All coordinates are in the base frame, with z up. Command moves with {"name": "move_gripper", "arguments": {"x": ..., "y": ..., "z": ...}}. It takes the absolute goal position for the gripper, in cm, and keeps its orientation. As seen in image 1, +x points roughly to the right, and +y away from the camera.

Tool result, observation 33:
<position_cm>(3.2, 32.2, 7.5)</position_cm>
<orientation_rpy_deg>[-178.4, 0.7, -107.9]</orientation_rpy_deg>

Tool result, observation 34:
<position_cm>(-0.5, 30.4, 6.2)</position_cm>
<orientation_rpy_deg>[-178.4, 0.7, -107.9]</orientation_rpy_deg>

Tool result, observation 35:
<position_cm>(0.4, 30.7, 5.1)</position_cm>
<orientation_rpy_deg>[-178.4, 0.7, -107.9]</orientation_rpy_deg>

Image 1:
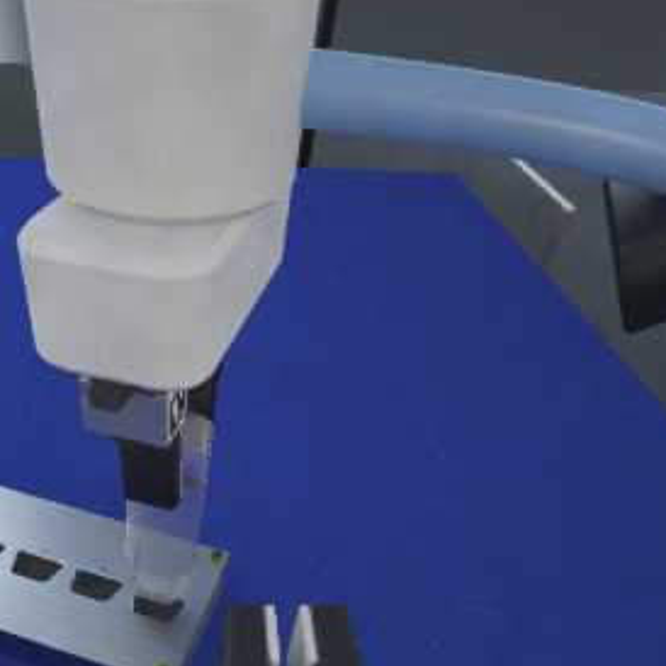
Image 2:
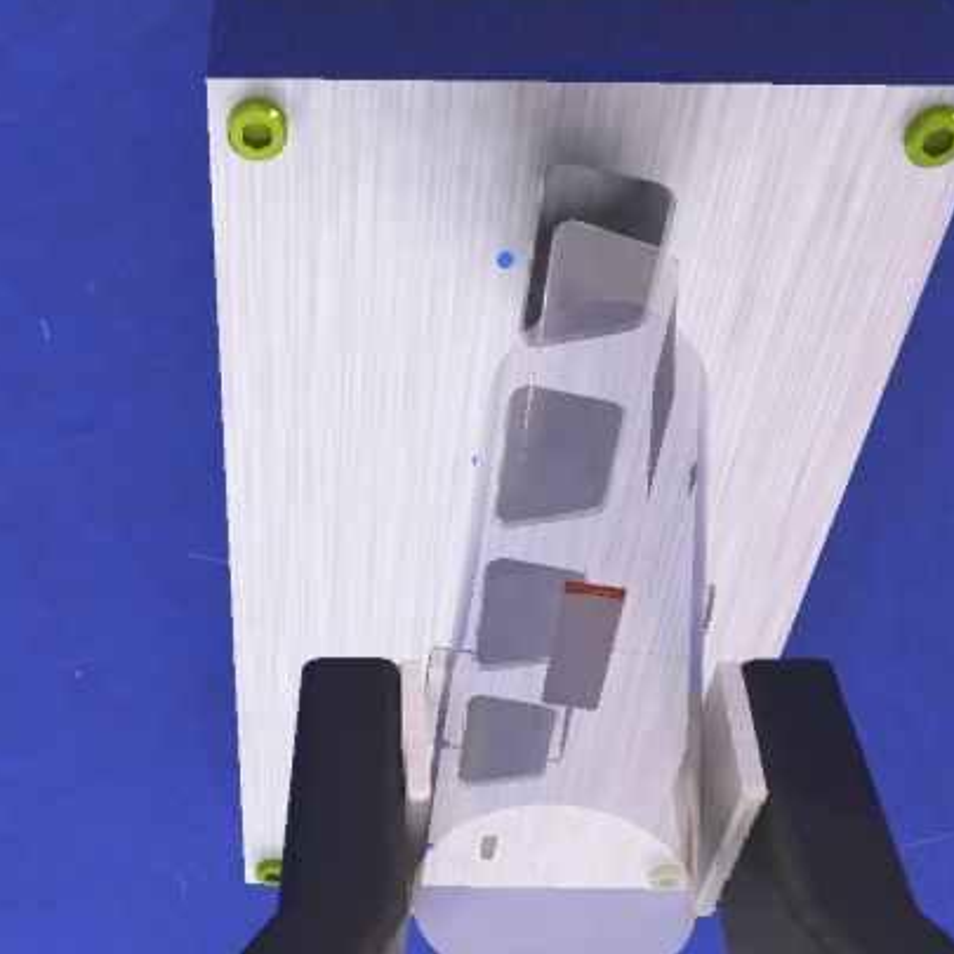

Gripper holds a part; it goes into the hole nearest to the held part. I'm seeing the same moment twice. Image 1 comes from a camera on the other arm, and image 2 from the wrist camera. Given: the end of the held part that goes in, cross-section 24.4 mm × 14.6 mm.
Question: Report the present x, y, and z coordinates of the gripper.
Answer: (0.4, 30.7, 5.1)

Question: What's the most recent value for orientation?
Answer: [-178.4, 0.7, -107.9]
